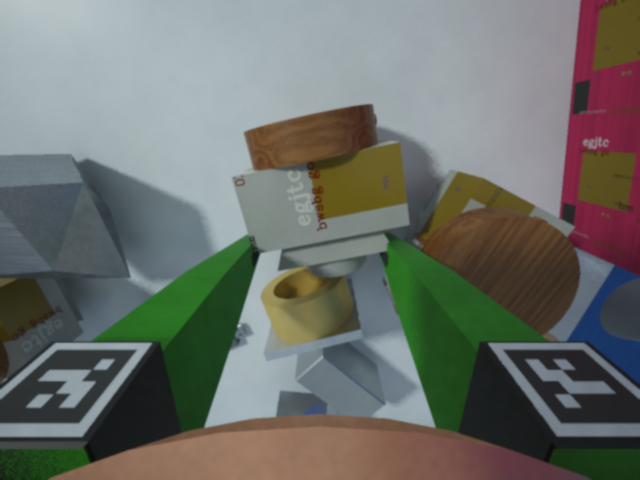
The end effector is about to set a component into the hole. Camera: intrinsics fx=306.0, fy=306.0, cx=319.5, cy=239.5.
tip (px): (337, 264)
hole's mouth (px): (301, 282)
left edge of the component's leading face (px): (309, 270)
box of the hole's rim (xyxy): [273, 267, 330, 298]
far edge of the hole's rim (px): (299, 270)
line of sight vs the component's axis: 66°
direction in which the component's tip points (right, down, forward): [0.20, 0.93, 0.32]
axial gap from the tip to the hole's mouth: 4.2 mm
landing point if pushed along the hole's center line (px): (339, 272)
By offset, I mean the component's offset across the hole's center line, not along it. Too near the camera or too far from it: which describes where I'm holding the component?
Too near the camera.
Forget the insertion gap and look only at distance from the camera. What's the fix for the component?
Move it away from the camera.
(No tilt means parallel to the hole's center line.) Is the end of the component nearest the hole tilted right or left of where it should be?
left
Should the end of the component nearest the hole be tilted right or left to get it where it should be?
right
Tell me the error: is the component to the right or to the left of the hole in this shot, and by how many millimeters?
To the right, 17.6 millimeters
